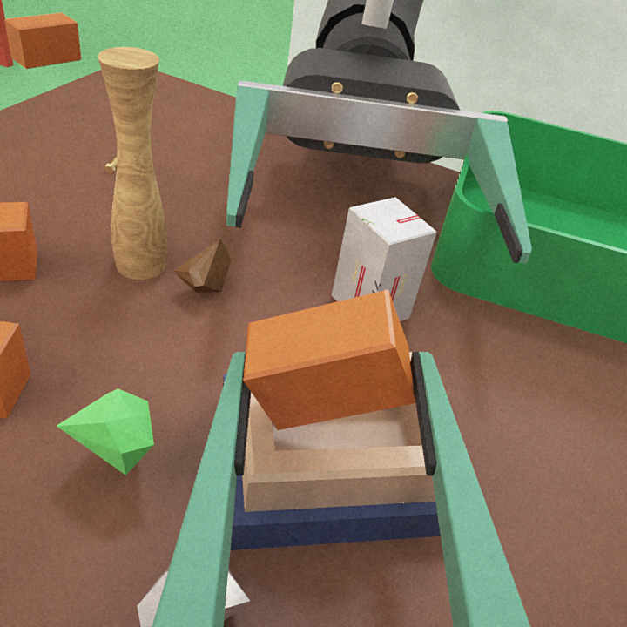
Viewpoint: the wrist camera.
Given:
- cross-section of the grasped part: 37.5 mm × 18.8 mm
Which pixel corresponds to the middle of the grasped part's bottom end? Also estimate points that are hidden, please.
(344, 389)
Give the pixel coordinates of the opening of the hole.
(346, 411)
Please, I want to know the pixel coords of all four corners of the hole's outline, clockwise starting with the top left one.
(266, 380), (408, 378), (431, 445), (275, 450)
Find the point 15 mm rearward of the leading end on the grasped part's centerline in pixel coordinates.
(327, 356)
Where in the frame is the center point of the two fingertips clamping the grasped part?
(332, 357)
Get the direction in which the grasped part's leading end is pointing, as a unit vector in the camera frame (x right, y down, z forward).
[0.32, 0.65, 0.69]
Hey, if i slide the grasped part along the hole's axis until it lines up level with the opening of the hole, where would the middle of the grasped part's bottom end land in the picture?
(337, 416)
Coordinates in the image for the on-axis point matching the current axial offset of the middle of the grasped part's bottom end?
(354, 384)
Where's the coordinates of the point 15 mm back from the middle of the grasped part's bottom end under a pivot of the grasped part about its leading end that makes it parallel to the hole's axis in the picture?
(354, 350)
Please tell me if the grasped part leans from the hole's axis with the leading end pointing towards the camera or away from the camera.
Away
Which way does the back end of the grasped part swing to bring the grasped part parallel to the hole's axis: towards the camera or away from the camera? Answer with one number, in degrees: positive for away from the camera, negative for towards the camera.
12
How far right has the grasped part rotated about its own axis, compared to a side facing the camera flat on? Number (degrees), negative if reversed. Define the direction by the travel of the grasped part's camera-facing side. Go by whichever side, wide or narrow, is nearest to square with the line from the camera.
-19
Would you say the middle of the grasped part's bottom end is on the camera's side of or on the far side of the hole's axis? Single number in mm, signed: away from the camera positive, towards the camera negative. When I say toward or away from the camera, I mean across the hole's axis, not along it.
-2.7
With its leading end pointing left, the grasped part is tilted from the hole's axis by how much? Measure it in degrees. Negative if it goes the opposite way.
-25
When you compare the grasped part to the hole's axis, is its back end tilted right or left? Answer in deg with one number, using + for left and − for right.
25
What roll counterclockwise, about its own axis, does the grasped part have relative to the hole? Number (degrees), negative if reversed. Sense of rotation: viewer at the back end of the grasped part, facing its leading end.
-8
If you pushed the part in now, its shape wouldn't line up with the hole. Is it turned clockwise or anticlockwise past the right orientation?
It's turned clockwise past it.
